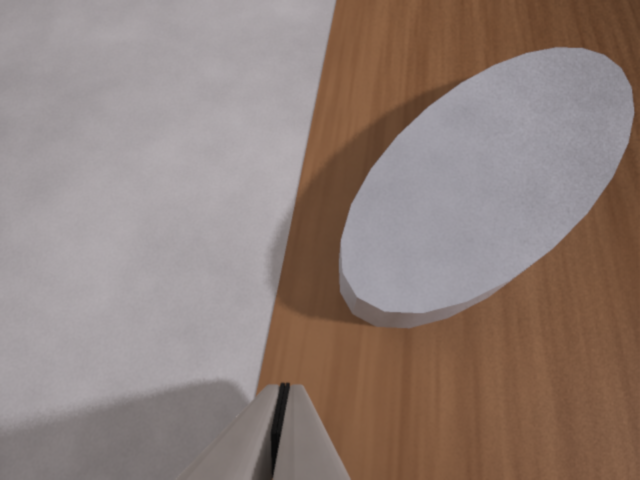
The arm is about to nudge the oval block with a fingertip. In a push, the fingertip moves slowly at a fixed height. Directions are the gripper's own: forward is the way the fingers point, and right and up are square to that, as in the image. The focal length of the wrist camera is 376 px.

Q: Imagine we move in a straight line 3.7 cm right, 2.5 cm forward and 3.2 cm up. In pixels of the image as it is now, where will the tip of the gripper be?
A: [411, 259]

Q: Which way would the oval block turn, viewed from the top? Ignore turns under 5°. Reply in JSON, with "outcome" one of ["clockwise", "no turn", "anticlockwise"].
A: {"outcome": "no turn"}

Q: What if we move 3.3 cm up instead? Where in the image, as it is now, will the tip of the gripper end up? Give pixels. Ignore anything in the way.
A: [283, 280]
